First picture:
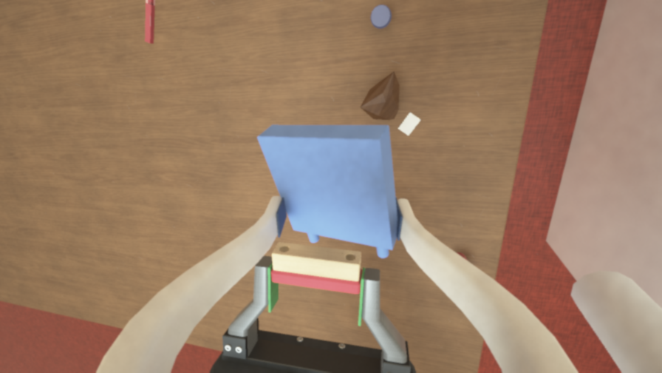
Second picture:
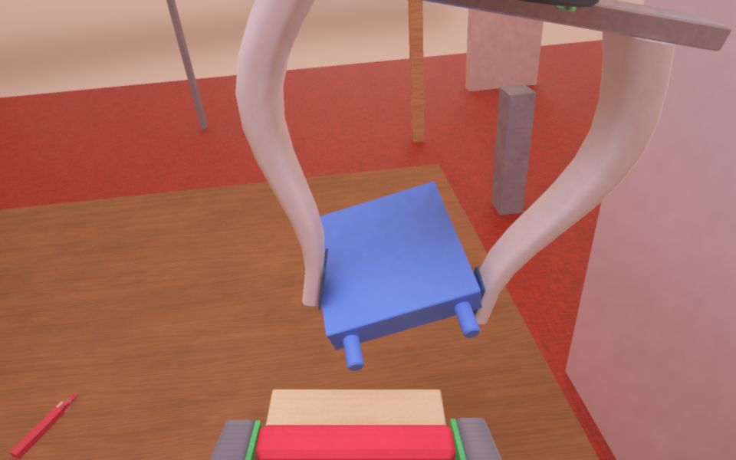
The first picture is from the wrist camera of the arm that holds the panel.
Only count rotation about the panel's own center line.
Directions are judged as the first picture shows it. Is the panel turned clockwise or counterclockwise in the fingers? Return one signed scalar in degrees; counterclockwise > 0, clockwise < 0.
-23
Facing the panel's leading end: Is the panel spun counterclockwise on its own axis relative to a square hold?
Yes
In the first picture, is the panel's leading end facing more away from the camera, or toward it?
Away
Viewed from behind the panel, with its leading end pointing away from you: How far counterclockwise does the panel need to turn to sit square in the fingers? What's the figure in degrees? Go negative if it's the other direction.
23
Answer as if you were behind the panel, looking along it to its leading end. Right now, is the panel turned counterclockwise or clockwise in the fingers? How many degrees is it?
Clockwise, 23 deg
